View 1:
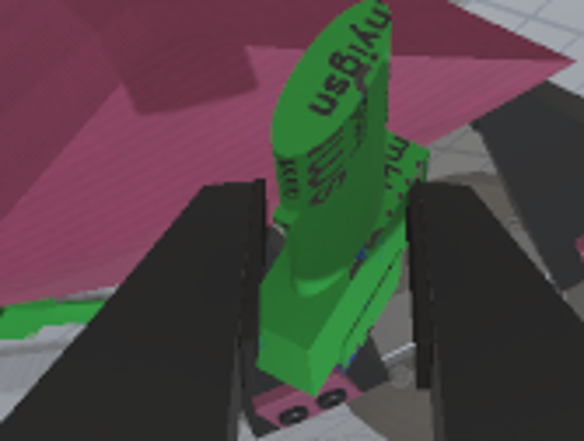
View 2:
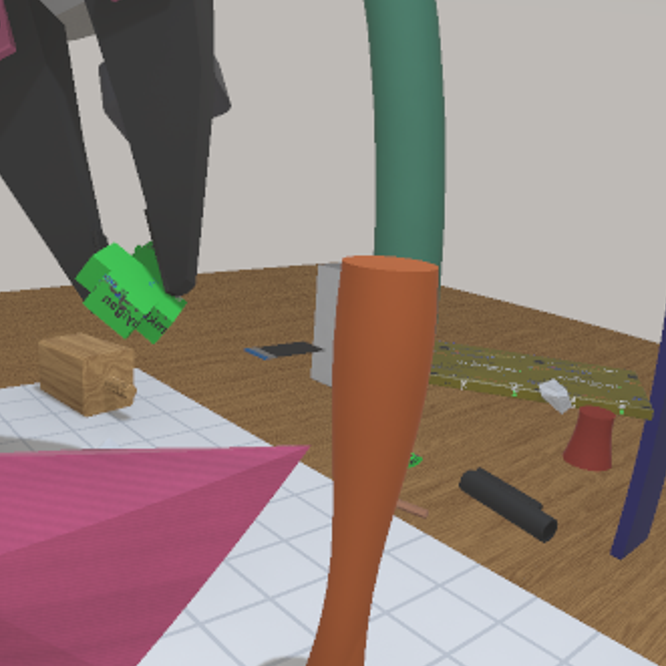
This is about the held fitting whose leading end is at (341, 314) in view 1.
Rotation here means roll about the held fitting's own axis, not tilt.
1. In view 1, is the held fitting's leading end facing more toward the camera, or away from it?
away
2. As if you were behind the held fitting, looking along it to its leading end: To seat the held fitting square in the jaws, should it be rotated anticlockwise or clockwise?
anticlockwise
